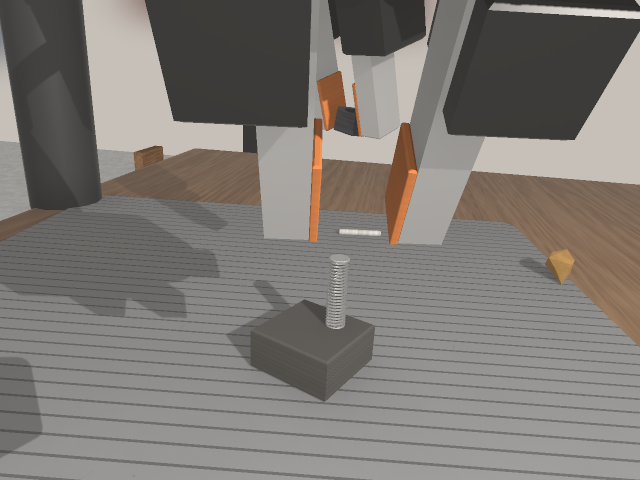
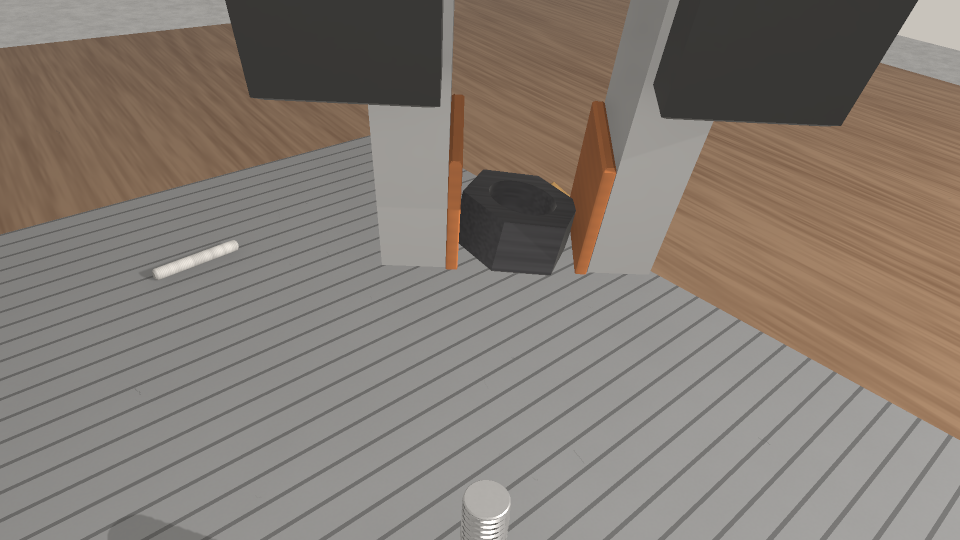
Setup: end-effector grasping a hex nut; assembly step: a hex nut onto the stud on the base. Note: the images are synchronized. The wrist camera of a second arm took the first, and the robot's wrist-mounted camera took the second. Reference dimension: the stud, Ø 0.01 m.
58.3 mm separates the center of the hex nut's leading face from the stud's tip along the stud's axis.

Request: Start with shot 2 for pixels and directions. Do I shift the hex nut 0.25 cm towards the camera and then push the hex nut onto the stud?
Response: No. Tilt the hex nut's back end 9° left, pivoting on its leading end. Then make that move, and push it straight on.
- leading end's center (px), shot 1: (352,131)
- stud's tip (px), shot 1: (339,257)
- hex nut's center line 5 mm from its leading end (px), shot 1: (354,119)
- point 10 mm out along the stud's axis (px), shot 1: (341,237)
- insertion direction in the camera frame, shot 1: [-0.06, 0.94, 0.34]
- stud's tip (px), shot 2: (487,498)
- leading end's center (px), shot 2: (509,244)
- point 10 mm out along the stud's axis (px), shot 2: (490,464)
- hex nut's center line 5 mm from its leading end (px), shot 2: (517,217)
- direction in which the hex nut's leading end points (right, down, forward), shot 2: [-0.21, 0.81, 0.54]
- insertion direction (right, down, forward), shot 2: [-0.06, 0.83, 0.56]
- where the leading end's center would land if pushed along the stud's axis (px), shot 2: (486,487)
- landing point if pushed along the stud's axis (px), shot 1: (343,256)
